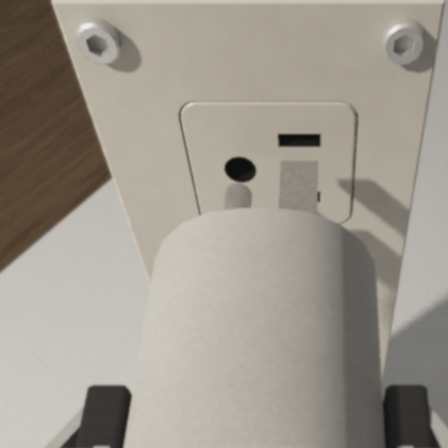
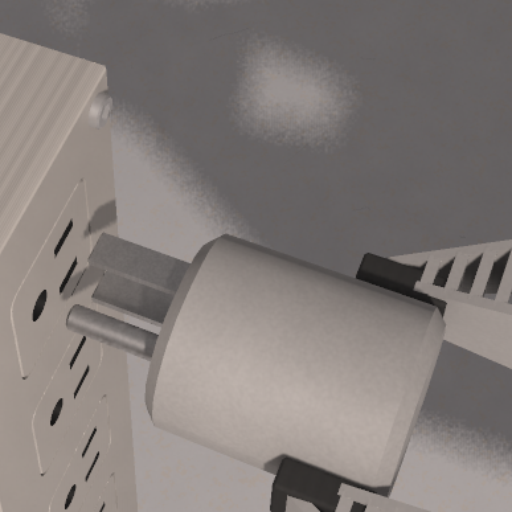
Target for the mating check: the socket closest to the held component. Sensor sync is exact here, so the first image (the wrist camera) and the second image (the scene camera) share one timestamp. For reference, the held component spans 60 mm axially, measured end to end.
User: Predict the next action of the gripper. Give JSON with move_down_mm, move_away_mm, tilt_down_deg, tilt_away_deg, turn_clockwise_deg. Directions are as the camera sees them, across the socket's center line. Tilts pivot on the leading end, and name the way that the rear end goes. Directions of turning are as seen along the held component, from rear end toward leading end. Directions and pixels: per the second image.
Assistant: {"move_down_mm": 0.2, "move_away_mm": 0.2, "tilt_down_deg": 0, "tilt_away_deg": 0, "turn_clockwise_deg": 0}
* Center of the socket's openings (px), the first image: [272, 169]
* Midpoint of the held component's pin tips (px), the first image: [271, 191]
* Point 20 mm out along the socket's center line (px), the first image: [268, 251]
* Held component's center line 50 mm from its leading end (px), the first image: [258, 442]
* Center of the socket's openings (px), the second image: [53, 279]
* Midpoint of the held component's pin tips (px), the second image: [84, 289]
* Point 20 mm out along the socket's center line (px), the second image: [156, 317]
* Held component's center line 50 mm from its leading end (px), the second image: [356, 391]
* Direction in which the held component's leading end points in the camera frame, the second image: [-0.90, -0.30, 0.33]
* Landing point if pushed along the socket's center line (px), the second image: [54, 278]
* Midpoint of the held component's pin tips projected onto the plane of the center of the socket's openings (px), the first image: [272, 168]
